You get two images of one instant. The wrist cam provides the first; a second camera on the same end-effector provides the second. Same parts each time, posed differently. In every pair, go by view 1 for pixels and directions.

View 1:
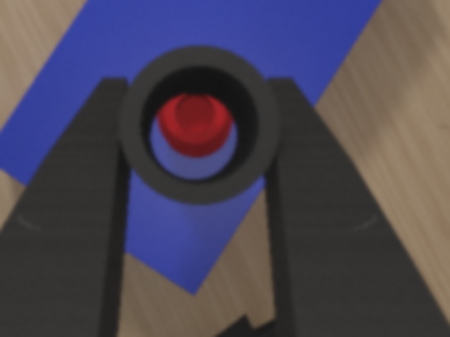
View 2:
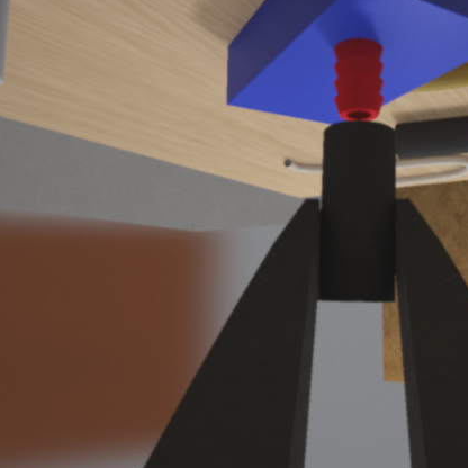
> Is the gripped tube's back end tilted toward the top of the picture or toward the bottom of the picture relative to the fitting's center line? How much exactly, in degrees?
3 deg down

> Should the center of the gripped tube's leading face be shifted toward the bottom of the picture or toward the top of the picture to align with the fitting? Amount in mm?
4.5 mm up
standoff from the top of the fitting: 6.4 mm

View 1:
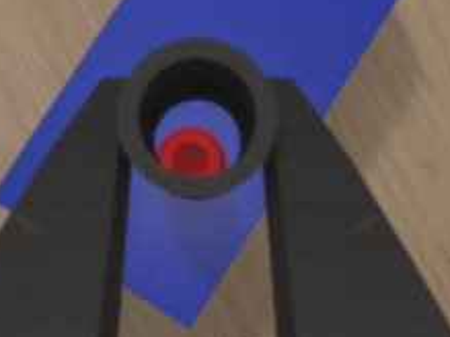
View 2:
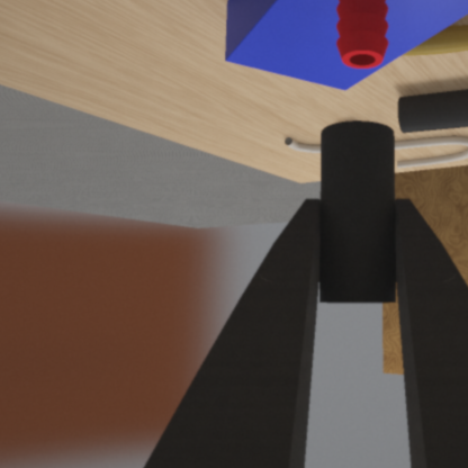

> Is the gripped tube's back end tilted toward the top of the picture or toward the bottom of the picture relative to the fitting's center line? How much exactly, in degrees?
0 deg

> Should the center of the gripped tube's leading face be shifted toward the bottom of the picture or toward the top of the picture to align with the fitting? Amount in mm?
2.1 mm down
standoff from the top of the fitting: 18.5 mm

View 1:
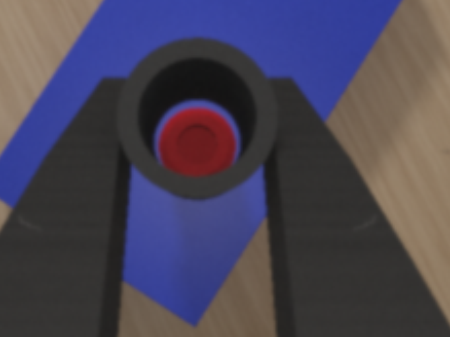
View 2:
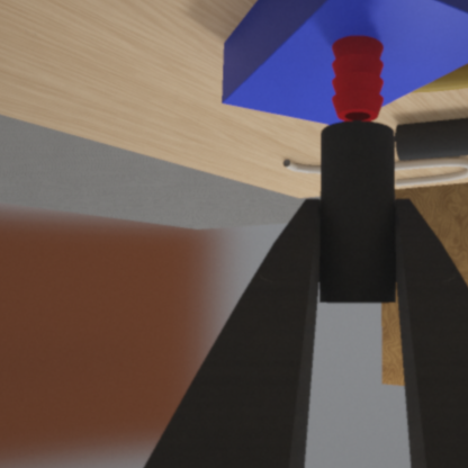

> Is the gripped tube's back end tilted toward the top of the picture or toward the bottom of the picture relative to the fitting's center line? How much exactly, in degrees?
0 deg

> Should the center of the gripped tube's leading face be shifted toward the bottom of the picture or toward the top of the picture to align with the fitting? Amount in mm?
0.0 mm
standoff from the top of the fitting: 4.2 mm

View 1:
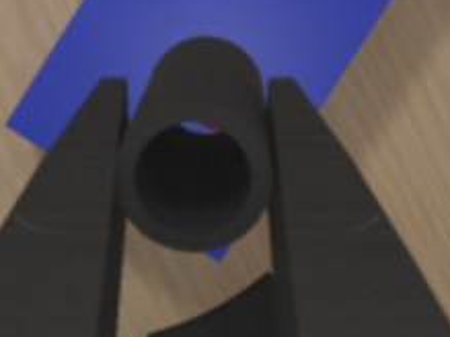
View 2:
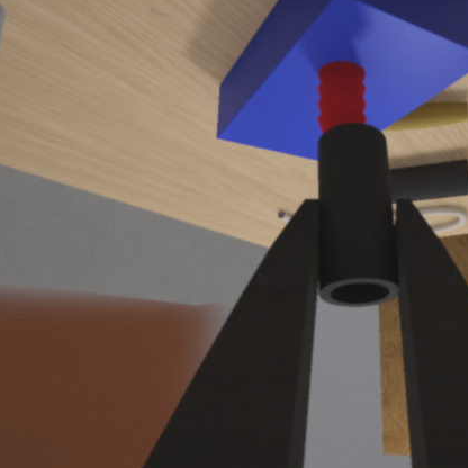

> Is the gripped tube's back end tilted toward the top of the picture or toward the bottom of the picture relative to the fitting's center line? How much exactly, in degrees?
13 deg down

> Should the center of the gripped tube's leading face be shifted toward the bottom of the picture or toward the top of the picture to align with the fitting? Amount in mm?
0.0 mm
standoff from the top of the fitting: 3.0 mm

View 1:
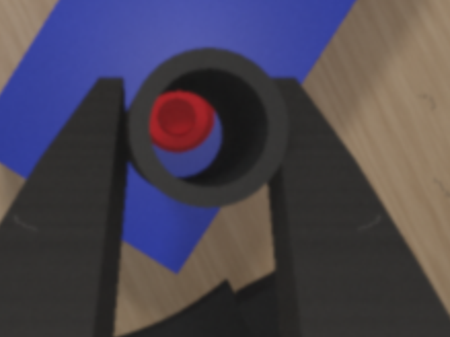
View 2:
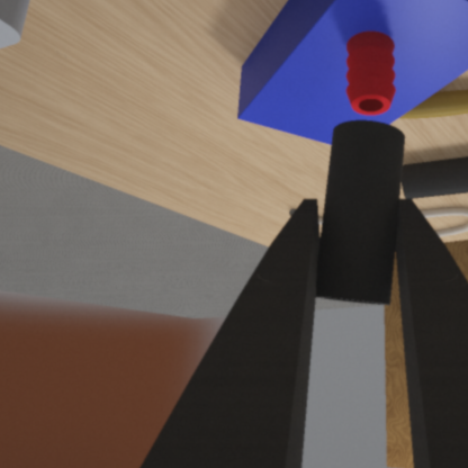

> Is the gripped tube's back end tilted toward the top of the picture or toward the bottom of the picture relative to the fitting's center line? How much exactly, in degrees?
7 deg up

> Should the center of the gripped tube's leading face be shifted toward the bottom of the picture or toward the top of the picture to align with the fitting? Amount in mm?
2.0 mm up
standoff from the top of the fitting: 9.6 mm
